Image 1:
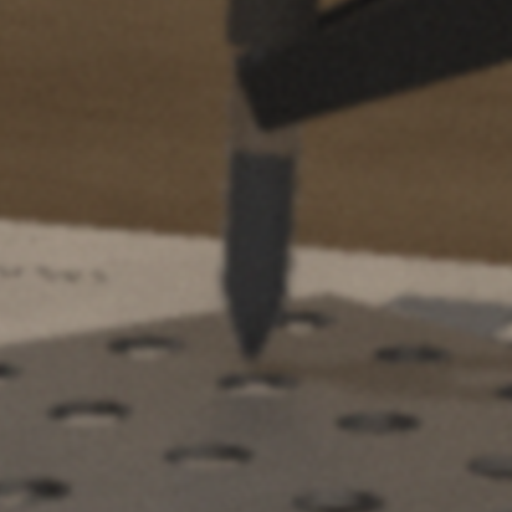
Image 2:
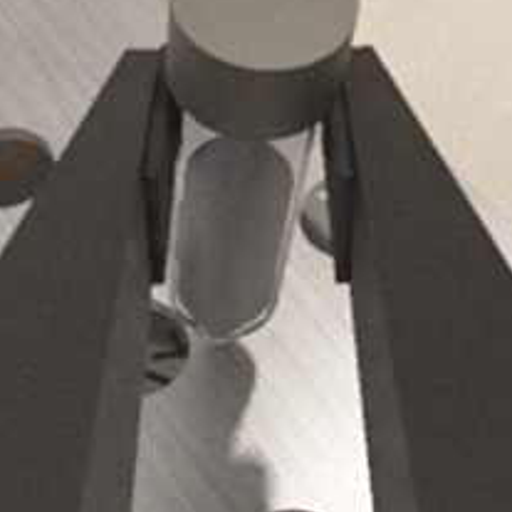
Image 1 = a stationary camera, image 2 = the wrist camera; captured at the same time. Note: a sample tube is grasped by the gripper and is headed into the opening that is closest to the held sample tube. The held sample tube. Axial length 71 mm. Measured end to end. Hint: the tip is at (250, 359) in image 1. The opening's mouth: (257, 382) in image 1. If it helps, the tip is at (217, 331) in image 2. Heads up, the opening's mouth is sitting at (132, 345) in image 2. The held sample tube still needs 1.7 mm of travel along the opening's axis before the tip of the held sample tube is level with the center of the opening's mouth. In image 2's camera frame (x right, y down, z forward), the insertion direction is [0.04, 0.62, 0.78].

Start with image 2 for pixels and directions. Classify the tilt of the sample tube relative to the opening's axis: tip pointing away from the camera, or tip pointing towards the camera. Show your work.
Tip at (217, 331)
50 mm back along its center line: (246, 125)
If it were straight, that would be at (203, 92)
The difference has a component of 34.4 px towards the camera
At about 7.2 px/mm, that's 34.4 / 7.2 = 4.8 mm
Its rear end leans asin(4.8 / 50) = 6° that way, so its tip points away from the camera
So: Away
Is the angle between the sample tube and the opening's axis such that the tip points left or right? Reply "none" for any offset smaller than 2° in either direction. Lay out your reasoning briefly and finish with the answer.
Tip at (217, 331)
50 mm back along its center line: (246, 125)
If it were straight, that would be at (203, 92)
The difference has a component of 37.5 px right
At about 9.41 px/mm, that's 37.5 / 9.41 = 4.0 mm
Its rear end leans asin(4.0 / 50) = 5° that way, so its tip points left
So: Left
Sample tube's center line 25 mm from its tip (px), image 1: (258, 231)
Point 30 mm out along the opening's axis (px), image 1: (255, 227)
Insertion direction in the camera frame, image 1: [-0.02, 0.92, 0.38]
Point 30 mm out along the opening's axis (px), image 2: (112, 220)
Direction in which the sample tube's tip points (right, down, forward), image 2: [-0.05, 0.55, 0.83]
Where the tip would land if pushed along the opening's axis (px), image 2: (217, 338)
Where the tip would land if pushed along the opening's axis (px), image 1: (250, 368)
